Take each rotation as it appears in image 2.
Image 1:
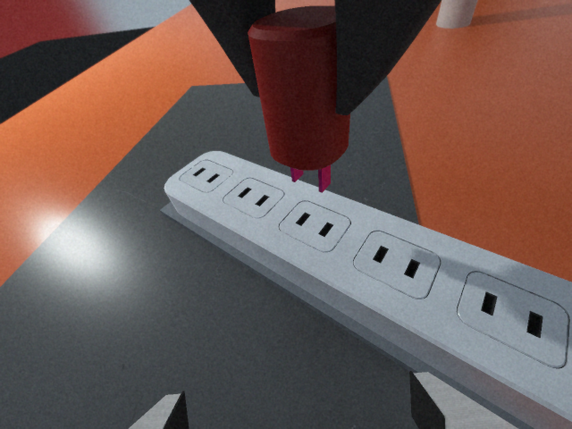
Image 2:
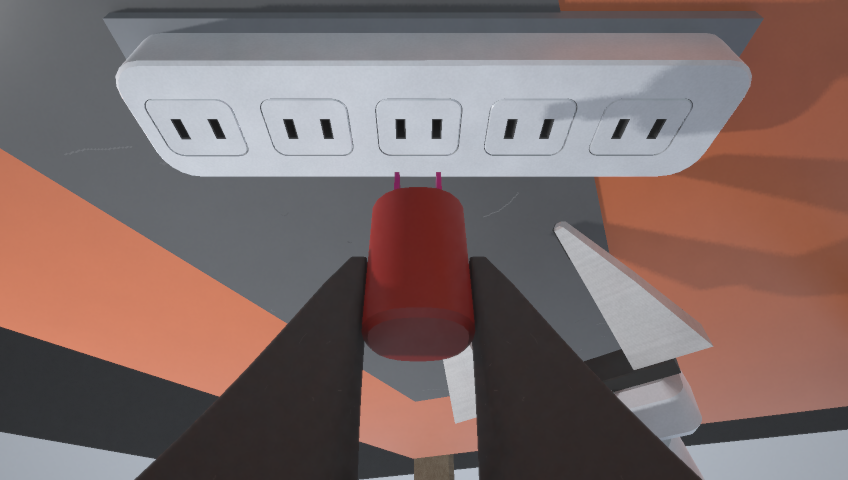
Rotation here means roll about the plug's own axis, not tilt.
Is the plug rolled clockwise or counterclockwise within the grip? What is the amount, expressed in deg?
0°
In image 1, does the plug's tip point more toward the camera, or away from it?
away
